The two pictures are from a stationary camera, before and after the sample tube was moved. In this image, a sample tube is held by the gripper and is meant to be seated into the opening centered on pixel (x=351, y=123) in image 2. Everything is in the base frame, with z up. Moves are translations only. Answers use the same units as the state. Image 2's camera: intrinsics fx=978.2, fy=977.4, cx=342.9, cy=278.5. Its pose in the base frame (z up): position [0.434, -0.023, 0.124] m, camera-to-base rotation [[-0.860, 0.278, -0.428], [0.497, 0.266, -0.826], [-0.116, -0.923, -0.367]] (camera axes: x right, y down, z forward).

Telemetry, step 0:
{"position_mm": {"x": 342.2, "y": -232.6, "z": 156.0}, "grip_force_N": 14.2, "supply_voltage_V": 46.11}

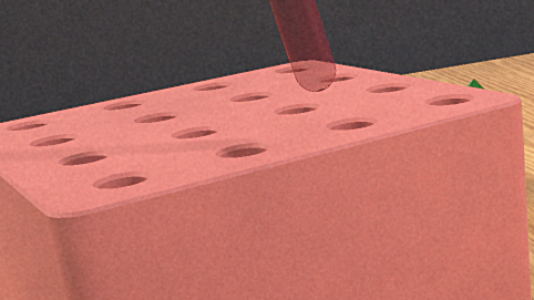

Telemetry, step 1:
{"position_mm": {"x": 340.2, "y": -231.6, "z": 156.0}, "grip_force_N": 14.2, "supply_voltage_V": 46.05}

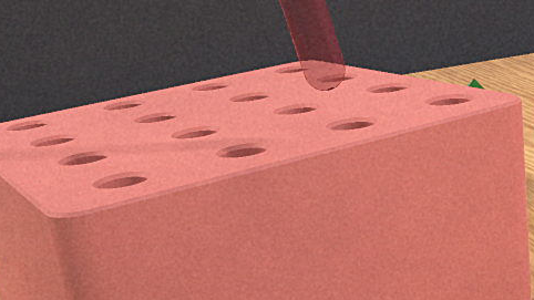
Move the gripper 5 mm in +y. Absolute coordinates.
{"x": 340.2, "y": -226.6, "z": 156.0}
